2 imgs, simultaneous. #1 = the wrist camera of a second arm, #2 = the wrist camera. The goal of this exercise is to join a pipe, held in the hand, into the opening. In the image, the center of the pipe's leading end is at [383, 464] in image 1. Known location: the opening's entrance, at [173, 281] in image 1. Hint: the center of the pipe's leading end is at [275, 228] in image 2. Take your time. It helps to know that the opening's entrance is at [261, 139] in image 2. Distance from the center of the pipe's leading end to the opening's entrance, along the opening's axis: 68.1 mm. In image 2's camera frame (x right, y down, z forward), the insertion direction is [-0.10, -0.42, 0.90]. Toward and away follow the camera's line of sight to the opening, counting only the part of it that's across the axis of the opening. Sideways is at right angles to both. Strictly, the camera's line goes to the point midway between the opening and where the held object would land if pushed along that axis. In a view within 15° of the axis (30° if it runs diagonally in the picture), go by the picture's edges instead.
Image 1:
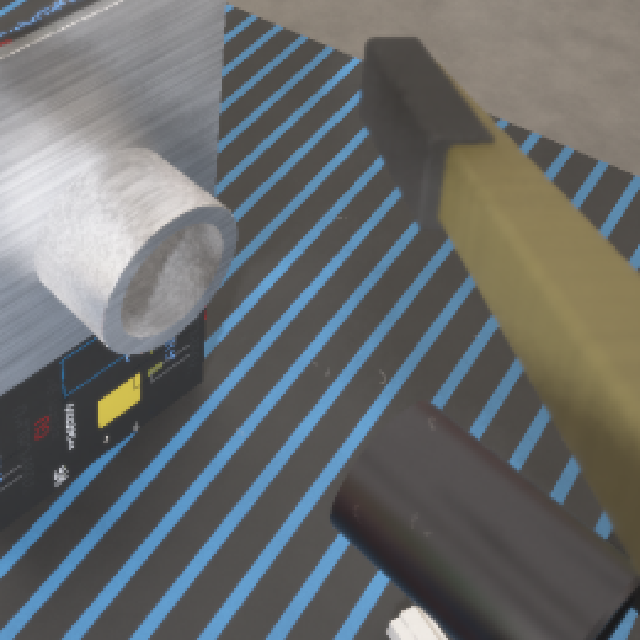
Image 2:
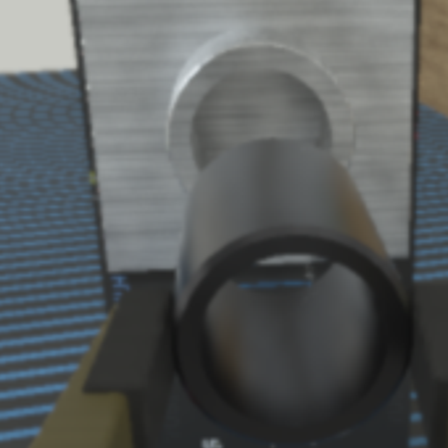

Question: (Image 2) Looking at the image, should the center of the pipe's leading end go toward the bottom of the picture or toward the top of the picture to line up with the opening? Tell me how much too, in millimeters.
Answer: 0 mm
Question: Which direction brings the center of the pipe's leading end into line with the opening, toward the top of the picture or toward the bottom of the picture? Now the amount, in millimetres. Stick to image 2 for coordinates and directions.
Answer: 0 mm
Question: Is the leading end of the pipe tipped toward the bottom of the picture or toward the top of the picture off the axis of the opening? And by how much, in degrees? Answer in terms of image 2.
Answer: Down, 0.3°
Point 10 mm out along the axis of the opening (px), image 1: [200, 304]
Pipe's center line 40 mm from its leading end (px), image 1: [547, 605]
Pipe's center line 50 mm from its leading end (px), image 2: [294, 343]
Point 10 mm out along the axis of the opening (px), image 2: [263, 149]
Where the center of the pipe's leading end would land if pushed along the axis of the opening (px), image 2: [260, 140]
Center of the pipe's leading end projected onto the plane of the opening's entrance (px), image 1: [172, 282]
